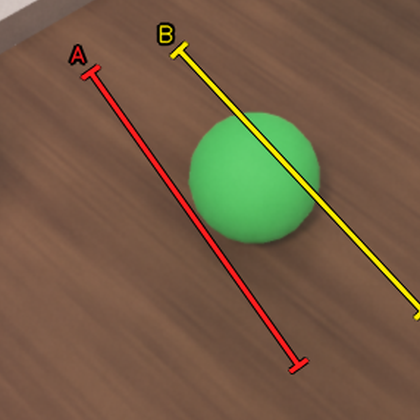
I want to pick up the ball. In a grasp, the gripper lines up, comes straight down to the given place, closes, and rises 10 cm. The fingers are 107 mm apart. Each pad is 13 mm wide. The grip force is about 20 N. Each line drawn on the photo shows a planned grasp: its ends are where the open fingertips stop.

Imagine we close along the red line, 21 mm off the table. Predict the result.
A finger catches its edge, and pushes it aside.
